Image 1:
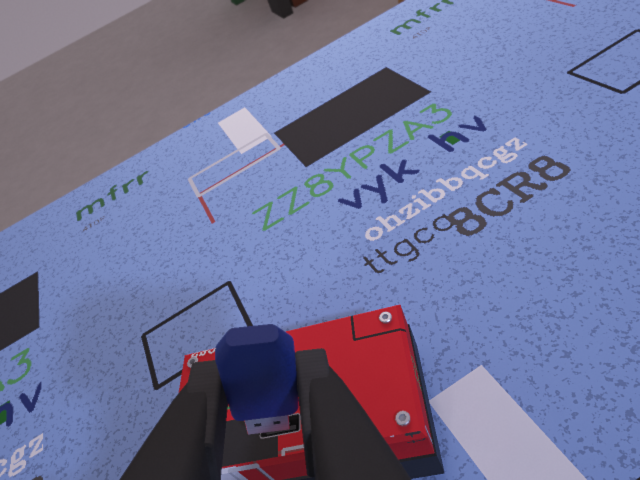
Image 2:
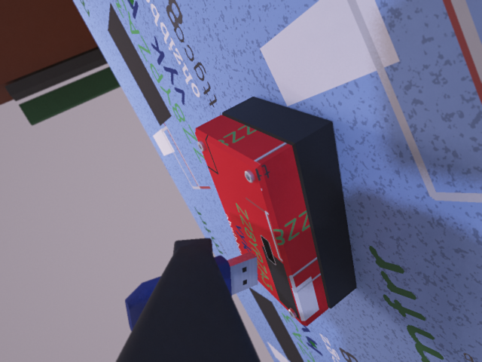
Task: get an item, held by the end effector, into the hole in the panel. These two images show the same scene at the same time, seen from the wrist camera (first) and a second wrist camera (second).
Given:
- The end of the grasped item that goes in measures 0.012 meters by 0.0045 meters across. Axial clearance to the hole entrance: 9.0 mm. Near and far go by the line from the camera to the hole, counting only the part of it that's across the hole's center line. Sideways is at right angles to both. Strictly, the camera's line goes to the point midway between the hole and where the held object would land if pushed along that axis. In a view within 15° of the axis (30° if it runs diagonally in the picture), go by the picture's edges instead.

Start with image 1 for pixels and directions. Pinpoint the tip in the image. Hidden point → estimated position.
(268, 424)
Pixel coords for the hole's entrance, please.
(280, 425)
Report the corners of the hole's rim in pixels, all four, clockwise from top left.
(261, 421), (299, 413), (299, 430), (260, 438)
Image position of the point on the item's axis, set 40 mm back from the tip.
(255, 350)
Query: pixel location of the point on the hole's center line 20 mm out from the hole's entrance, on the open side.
(253, 397)
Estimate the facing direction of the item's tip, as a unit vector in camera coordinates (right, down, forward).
[0.00, 0.70, 0.72]
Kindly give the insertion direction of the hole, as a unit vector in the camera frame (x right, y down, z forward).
[0.32, 0.66, 0.68]
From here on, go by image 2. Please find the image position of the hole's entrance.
(268, 250)
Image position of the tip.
(254, 267)
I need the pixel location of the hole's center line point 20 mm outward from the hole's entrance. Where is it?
(225, 280)
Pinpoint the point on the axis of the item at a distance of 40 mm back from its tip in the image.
(149, 309)
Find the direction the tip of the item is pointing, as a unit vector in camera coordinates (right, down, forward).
[0.85, -0.21, 0.49]
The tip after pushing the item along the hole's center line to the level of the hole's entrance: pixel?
(273, 254)
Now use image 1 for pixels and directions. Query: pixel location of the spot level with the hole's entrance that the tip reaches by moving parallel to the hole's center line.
(280, 436)
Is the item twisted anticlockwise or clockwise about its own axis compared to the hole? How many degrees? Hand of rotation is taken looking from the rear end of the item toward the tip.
anticlockwise, 4°
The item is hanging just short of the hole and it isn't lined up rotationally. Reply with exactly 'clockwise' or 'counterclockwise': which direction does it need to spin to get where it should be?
clockwise
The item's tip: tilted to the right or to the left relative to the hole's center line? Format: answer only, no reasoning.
left
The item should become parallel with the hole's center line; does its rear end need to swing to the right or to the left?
left
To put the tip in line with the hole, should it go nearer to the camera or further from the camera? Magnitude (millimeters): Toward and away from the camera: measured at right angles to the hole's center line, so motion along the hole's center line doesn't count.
further, 2.5 mm
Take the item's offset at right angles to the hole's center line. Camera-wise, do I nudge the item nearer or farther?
farther
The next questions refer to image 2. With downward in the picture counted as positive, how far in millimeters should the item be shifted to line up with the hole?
-2.4 mm
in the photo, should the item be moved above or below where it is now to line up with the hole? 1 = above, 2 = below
1
